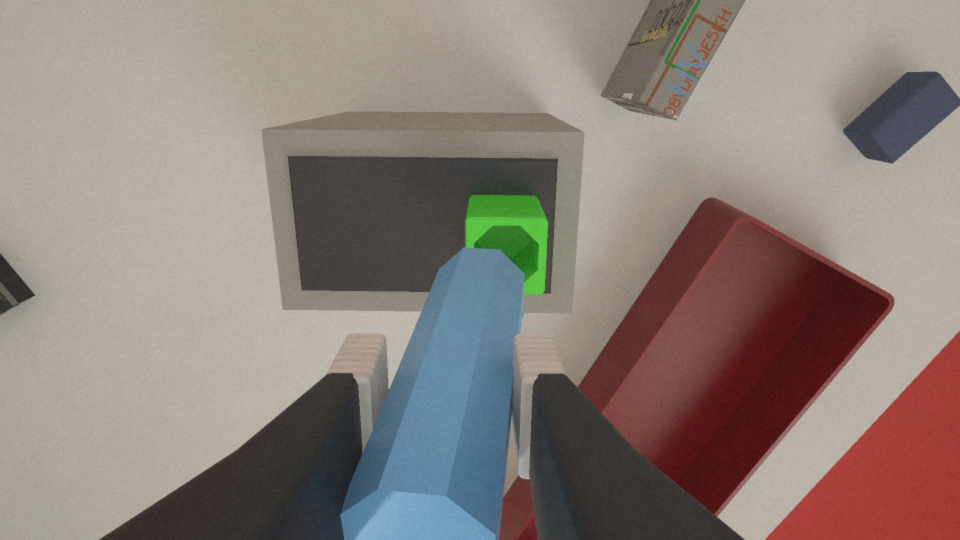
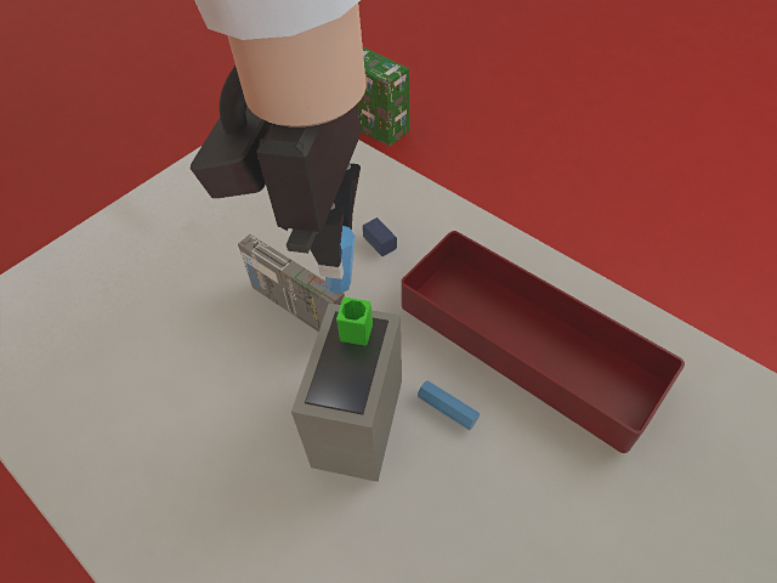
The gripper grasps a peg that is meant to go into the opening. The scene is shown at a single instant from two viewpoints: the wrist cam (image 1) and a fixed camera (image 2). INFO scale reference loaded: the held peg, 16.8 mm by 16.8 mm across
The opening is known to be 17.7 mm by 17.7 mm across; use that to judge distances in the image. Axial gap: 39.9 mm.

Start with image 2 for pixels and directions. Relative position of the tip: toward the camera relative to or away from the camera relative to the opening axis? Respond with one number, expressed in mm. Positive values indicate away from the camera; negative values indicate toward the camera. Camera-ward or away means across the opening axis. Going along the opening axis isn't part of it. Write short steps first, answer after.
Image 2: tip at (338, 282), opening at (353, 310)
Image 1: tip at (481, 286), opening at (505, 257)
Let g be the gap along the axis, d the offset away from image 2's camera, and s the offset to the right in image 2
s ≈ -8.2 mm
In image 2 it looks 20.3 mm out along the axis: 0.58 g + 0.81 d + 0.01 s = 20.3
In image 1 it looks -5.4 mm across the axis (right is positive): 0.97 d + 0.26 s = -5.4
Solving: g = 39.8 mm, d = -3.4 mm
So: -3.4
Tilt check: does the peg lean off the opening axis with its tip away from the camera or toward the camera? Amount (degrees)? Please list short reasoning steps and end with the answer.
If it were straight, the peg would be seen about 38° from end-on
It's seen about 30° from end-on
Its back end leans 38 - 30 = 8° toward the camera, so its tip points away from the camera
So: 8° away
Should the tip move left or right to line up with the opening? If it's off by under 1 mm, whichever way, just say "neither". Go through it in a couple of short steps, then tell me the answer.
Tip at (338, 282), opening at (353, 310)
Gap along the axis ≈ 39.9 mm
Pushed straight in, it lands at (343, 315)
Its miss has a component of 10.9 px left
Scale that way ≈ 1.33 px/mm
Offset = 10.9 / 1.33 = 8.2 mm
So: right
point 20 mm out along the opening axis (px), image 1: (508, 282)
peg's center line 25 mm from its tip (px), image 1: (462, 363)
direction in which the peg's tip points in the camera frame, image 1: [0.12, -0.46, 0.88]
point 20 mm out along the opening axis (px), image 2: (351, 294)
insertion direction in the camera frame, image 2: [0.03, 0.60, 0.80]
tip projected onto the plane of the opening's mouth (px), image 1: (483, 234)
